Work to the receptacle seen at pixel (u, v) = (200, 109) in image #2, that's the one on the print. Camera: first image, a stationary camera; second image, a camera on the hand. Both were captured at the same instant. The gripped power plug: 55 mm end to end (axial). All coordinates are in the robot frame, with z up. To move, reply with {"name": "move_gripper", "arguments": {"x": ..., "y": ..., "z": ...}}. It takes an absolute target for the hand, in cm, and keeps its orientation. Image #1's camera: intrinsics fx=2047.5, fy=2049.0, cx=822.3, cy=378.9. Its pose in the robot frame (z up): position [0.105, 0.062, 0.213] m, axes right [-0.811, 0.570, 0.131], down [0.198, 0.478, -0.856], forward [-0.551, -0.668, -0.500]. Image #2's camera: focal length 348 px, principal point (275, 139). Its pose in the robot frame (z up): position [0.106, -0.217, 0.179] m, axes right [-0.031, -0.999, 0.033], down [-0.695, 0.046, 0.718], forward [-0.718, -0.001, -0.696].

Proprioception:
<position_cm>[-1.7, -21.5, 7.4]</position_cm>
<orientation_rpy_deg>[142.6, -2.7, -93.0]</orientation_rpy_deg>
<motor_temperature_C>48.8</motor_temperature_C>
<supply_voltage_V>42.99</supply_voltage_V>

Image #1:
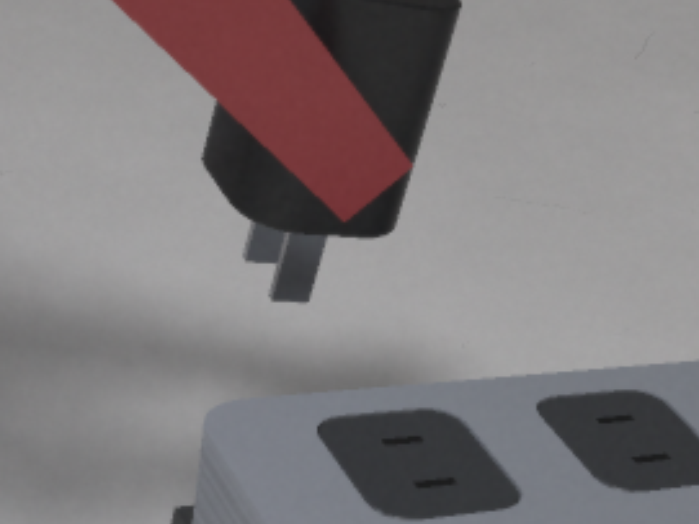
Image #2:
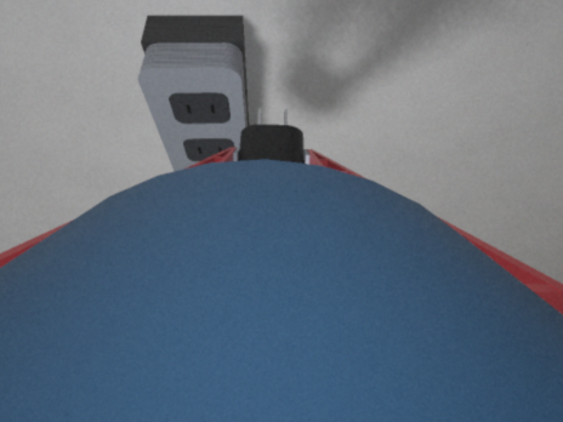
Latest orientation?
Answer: [142.6, -2.7, -93.0]
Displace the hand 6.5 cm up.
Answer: {"name": "move_gripper", "arguments": {"x": -1.7, "y": -21.5, "z": 13.9}}
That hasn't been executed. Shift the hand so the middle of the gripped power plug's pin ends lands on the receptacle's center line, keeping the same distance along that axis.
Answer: {"name": "move_gripper", "arguments": {"x": -2.6, "y": -17.6, "z": 7.3}}
